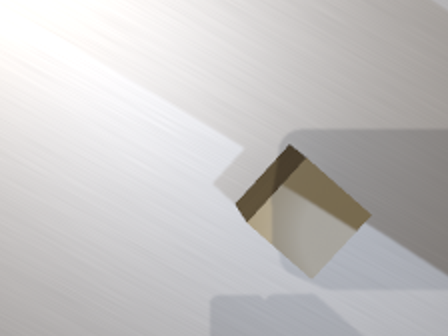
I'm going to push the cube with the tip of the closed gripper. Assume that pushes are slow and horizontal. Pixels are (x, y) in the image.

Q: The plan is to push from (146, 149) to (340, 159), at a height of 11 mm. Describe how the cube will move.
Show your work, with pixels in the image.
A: In the image, it goes mostly right.
The center of mass is at (300, 209).
The push's line passes above the center of mass.
Pushing right, above the center of mass, turns it clockwise.
Answer: It slides, and turns clockwise by about 45° (seen from above).
